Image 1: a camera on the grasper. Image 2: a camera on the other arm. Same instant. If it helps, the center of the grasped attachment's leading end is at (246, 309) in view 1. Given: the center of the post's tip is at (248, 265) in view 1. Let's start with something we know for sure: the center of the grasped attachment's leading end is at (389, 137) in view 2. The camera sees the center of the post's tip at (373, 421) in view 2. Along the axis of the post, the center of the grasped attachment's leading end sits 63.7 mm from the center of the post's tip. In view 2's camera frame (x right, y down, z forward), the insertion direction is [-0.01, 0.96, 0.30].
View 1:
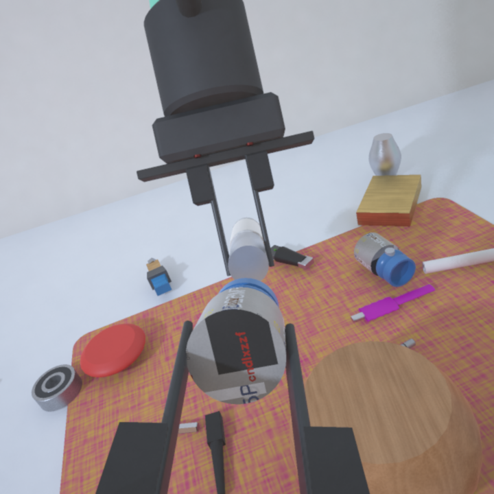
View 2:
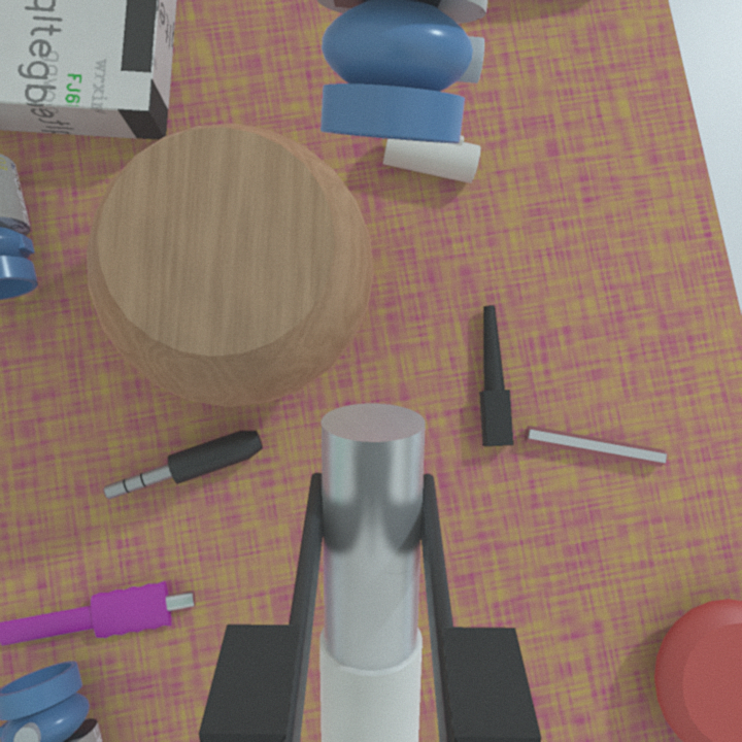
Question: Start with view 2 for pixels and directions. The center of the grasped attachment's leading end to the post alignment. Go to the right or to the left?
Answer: Left

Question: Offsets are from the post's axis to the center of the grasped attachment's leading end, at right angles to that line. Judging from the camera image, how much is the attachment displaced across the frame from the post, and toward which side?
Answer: 3 mm toward the right

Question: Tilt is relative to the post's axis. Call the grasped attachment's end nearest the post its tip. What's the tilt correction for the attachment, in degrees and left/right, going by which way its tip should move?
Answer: 4° right

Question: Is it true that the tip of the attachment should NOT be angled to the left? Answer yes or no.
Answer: yes

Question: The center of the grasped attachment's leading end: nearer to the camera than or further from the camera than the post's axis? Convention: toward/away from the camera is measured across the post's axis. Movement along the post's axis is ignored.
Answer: Further

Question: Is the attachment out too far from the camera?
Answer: Yes

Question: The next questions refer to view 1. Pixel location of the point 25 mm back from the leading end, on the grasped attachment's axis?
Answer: (242, 328)

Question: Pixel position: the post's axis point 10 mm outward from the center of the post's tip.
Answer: (248, 269)

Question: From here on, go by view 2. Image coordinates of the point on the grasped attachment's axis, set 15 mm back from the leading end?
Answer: (396, 62)

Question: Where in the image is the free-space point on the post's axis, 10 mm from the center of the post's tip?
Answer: (373, 381)

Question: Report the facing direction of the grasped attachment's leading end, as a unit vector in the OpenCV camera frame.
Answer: [-0.08, 0.94, 0.32]

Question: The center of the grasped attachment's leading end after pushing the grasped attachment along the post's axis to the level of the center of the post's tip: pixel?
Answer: (385, 411)

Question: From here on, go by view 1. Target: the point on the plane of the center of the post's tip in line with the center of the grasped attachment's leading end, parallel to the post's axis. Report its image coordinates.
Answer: (245, 276)
